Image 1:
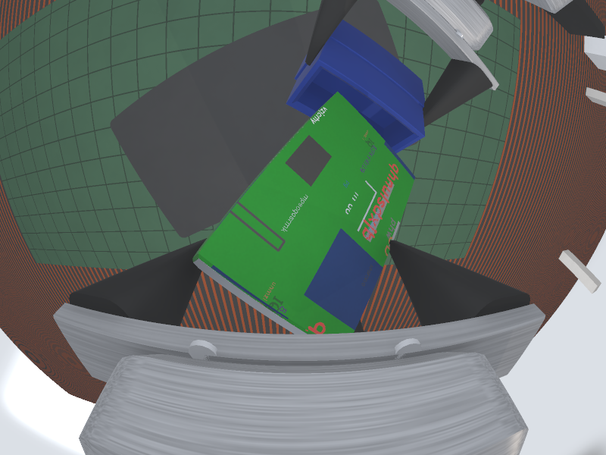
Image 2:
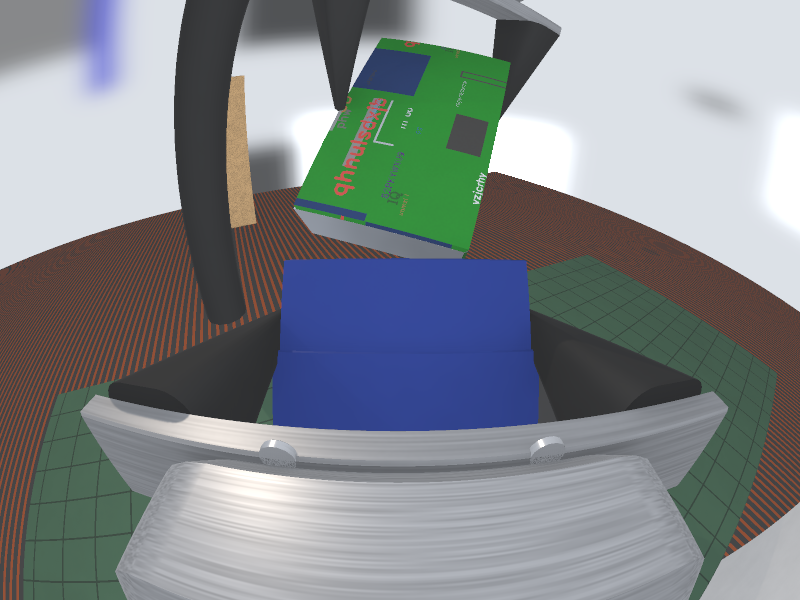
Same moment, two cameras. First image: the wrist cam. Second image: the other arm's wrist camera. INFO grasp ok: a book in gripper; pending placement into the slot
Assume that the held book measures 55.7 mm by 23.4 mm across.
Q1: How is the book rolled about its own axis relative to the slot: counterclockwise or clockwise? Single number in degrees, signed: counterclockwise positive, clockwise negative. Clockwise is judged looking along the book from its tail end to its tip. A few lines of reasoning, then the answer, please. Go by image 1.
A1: Across its tip, its midline runs from (324, 104) to (398, 182)
Matched to the slot, that would run from (323, 106) to (399, 181)
So it's rolled about 3° clockwise
=> -3
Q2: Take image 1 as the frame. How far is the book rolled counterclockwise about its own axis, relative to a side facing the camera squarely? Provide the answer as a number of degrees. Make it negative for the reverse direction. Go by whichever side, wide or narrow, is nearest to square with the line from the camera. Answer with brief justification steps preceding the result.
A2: Across its tip, its midline runs from (324, 104) to (398, 182)
Square to the camera, that would run from (316, 117) to (410, 173)
So it's rolled about 21° clockwise
=> -21
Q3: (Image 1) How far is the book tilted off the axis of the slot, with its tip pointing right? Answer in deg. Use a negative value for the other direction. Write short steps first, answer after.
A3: Tip at (364, 144)
50 mm back along its center line: (319, 219)
If it were straight, that would be at (349, 237)
The difference has a component of 32.2 px left
At about 2.56 px/mm, that's 32.2 / 2.56 = 12.6 mm
Its tail end leans asin(12.6 / 50) = 15° that way, so its tip points right
=> 15
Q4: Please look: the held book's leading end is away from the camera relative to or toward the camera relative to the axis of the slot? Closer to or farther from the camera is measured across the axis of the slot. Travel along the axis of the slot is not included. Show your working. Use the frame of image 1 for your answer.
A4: Image 1: tip at (364, 144), slot at (356, 117)
Image 2: tip at (379, 240), slot at (405, 273)
Let g be the gap along the axis, d the offset away from image 1's camera, and s the offset to the right in image 1
s ≈ 5.5 mm
In image 1 it looks 12.4 mm out along the axis: 0.67 g + 0.74 d - 0.02 s = 12.4
In image 2 it looks 10.6 mm out along the axis: 0.97 g - 0.2 d + 0.13 s = 10.6
Solving: g = 11.5 mm, d = 6.5 mm
=> away
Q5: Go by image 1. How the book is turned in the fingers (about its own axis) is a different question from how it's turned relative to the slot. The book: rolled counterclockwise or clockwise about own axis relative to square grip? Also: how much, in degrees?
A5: clockwise, 32°
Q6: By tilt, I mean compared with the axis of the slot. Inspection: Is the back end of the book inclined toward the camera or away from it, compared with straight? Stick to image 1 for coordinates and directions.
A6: The back end is inclined 9° toward the camera.
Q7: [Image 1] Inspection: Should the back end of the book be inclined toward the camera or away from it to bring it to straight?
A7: The back end should be inclined 9° away from the camera.
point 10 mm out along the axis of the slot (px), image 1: (354, 131)
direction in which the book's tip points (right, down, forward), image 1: [0.48, -0.76, 0.45]
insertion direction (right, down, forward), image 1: [0.23, -0.90, 0.36]
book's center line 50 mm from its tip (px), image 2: (420, 125)
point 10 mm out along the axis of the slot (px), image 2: (404, 242)
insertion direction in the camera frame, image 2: [0.00, 0.99, -0.16]
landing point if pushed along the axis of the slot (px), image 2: (379, 275)
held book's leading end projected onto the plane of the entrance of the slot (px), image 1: (366, 128)
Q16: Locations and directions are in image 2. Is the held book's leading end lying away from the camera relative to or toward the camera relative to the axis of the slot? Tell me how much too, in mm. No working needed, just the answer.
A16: away, 2.7 mm
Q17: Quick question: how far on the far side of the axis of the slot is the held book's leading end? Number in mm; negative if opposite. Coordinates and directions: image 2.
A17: 2.7
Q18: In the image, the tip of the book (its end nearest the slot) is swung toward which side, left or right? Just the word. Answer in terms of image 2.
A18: left
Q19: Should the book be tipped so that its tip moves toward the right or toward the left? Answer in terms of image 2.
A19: Its tip should move toward the right.
